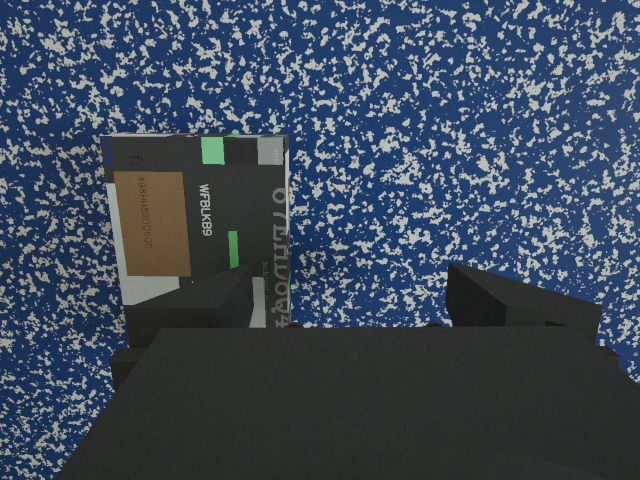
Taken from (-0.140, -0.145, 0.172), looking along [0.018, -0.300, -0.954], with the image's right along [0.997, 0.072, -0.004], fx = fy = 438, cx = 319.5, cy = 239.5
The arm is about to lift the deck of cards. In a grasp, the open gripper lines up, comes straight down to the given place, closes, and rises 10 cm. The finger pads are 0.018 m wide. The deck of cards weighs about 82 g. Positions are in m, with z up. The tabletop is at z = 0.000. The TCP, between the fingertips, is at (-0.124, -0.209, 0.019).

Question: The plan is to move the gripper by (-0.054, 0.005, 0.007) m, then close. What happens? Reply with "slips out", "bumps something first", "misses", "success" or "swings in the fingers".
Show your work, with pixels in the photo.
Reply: Open fingertips: (98, 269) and (303, 268)
Their height above the table: 0.027 m
Way in: clear.
Between the pads: nothing. They close 0.009 m short of it.
Answer: misses

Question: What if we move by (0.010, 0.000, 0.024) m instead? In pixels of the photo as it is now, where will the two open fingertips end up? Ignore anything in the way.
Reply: (273, 317) and (498, 316)

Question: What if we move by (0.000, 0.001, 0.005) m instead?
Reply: (250, 289) and (450, 288)
